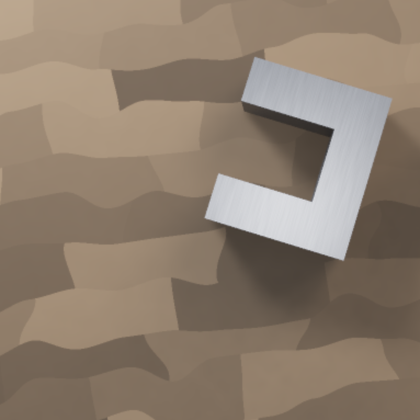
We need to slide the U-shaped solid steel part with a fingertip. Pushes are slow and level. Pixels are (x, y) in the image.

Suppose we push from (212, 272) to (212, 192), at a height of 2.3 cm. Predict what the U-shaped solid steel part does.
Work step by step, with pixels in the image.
In the image, it goes mostly up.
The center of mass is at (307, 164).
The push's line passes left of the center of mass.
Pushing up, left of the center of mass, turns it clockwise.
Answer: It slides, and turns clockwise by about 15° (seen from above).
